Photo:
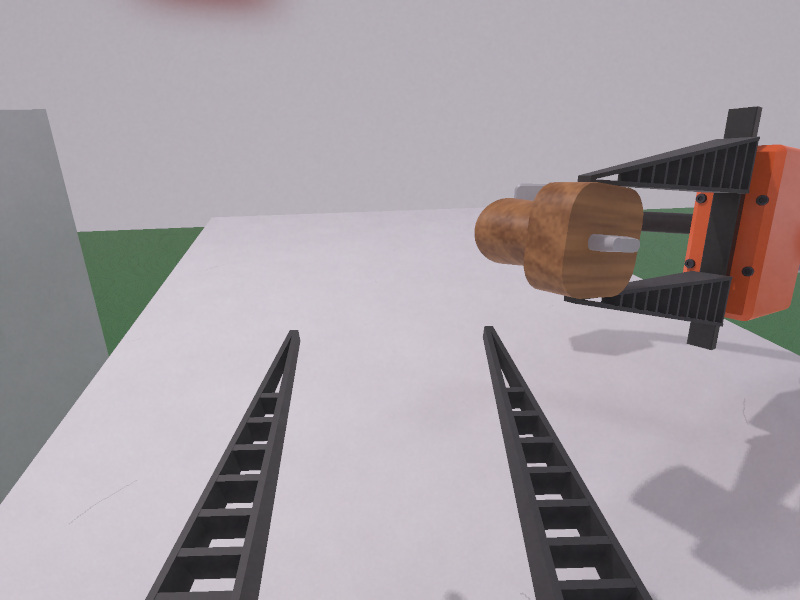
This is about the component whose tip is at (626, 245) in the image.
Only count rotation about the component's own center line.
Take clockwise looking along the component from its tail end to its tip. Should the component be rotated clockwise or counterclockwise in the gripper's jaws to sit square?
Clockwise
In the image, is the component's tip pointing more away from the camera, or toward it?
Toward
